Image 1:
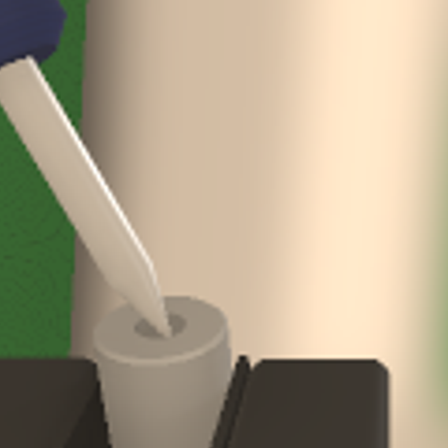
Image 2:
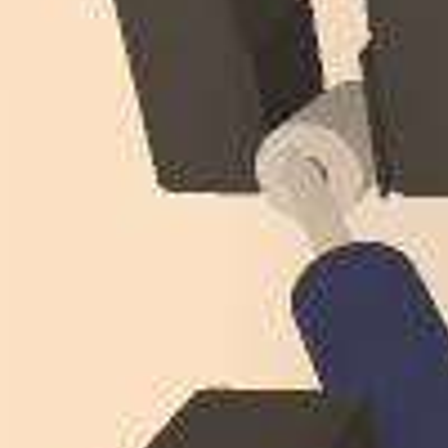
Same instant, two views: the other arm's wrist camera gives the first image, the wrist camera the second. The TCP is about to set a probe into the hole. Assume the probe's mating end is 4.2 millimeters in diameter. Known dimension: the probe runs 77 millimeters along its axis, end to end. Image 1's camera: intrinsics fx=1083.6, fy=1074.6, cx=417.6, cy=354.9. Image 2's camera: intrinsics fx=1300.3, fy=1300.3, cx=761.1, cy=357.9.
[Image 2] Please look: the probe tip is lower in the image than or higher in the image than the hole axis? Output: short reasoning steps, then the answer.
Tip at (288, 147), hole at (308, 175)
Gap along the axis ≈ 1.1 mm
Pushed straight in, it lands at (291, 145)
Its miss has a component of 30.8 px up in the image
Scale that way ≈ 8.59 px/mm
Offset = 30.8 / 8.59 = 3.6 mm
Answer: higher

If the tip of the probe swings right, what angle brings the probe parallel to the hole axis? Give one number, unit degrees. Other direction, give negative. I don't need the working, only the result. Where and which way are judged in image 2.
28

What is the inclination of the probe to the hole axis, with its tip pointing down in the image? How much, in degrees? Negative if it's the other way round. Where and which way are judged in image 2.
-18

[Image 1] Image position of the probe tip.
(167, 336)

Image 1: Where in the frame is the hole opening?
(160, 325)

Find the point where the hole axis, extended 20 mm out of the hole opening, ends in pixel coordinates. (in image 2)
(245, 232)

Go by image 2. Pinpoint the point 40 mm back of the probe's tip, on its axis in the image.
(391, 370)

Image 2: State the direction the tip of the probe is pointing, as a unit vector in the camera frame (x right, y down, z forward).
[-0.47, -0.63, 0.62]

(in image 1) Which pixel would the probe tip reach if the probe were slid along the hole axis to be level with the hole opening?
(169, 346)

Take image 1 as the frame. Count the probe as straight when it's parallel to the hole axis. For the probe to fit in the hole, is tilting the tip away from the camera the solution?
Yes

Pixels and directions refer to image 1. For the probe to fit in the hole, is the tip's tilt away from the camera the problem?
No

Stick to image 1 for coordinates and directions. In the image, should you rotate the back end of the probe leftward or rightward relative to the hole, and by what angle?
Rightward, 23°

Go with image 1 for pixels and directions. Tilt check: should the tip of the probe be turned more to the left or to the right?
left
